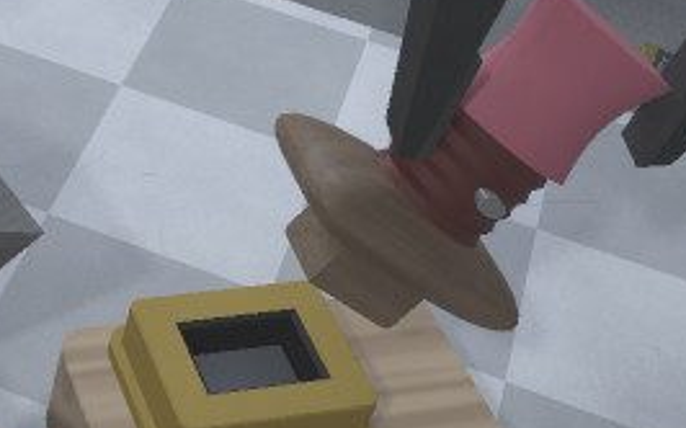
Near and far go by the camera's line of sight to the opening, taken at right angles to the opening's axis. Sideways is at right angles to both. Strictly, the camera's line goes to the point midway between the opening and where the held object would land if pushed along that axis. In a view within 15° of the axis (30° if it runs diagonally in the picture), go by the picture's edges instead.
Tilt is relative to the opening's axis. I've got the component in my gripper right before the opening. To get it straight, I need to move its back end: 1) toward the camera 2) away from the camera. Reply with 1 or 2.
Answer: 1

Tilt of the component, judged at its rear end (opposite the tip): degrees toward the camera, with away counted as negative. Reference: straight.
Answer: -24°

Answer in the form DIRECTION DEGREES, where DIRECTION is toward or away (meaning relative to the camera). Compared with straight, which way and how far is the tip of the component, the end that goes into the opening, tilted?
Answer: toward 24

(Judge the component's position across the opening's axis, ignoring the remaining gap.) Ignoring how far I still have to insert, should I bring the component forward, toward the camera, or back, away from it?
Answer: I should bring it forward.

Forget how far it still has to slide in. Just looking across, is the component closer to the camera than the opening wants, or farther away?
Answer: farther away

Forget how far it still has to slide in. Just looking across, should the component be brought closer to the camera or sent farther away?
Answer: closer

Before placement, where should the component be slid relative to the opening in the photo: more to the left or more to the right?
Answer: It should be slid more to the left.

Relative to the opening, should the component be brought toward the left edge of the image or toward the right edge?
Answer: It should be brought toward the left edge.

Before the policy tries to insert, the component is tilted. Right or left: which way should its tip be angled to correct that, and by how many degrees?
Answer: Right, 26 degrees
